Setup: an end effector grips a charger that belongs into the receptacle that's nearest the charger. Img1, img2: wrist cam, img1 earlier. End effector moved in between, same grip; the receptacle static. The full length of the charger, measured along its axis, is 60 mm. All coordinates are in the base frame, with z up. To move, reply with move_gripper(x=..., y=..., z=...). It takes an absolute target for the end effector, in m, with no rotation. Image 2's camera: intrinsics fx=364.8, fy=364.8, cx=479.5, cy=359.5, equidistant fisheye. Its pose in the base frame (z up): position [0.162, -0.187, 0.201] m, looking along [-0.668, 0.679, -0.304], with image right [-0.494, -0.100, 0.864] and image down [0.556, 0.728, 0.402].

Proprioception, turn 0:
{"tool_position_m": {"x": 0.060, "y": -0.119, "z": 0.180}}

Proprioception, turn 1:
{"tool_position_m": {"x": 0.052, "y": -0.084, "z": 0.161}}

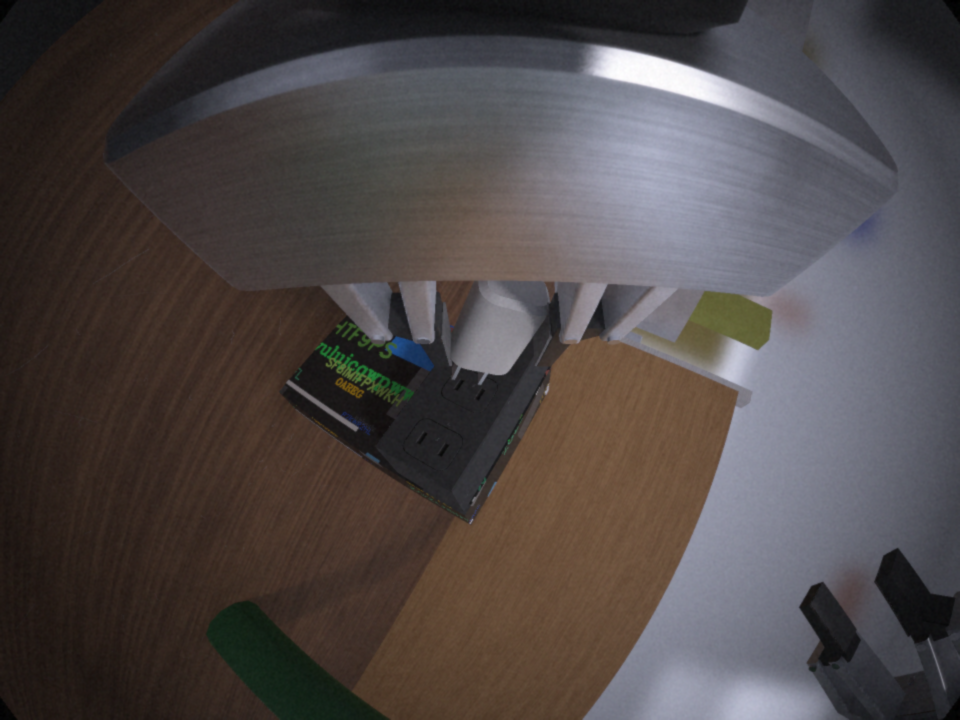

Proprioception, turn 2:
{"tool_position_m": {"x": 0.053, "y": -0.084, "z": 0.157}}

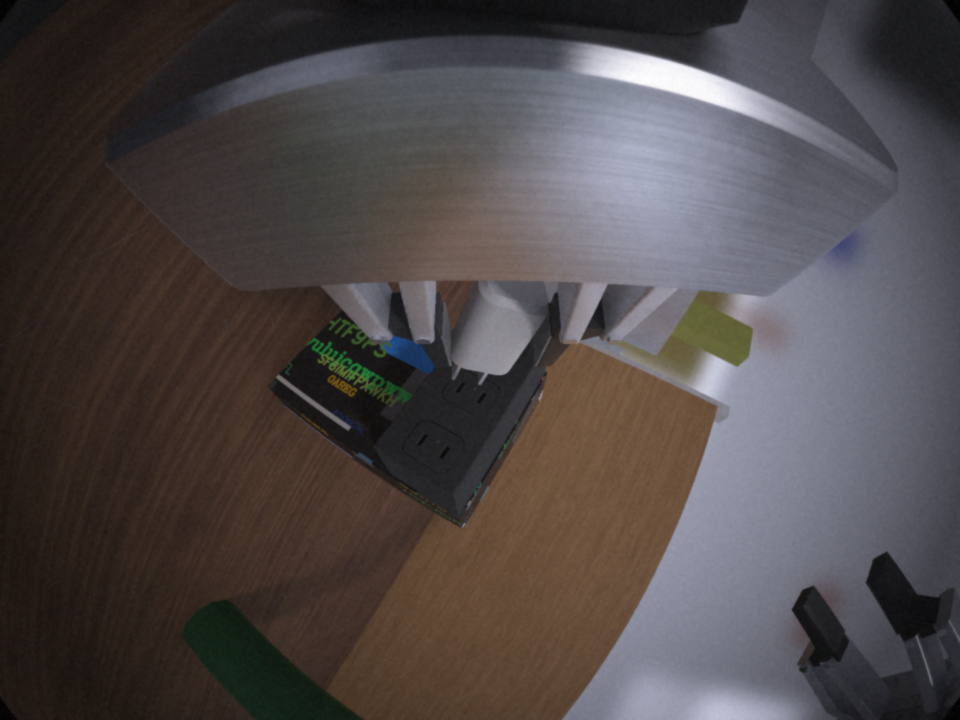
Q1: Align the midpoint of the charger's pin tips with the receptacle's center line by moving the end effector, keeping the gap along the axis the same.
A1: move_gripper(x=0.050, y=-0.085, z=0.157)
